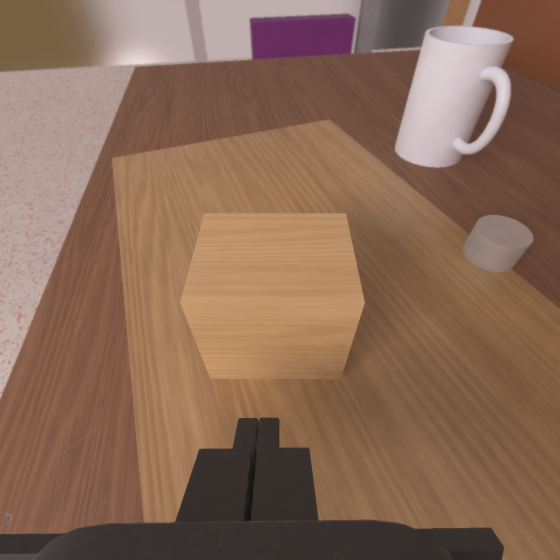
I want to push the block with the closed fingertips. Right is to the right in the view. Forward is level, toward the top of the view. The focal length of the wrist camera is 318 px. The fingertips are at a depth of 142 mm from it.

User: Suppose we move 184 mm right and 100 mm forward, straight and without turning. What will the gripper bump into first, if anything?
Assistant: Nothing

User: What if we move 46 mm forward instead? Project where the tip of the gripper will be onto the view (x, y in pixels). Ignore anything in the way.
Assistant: (262, 337)
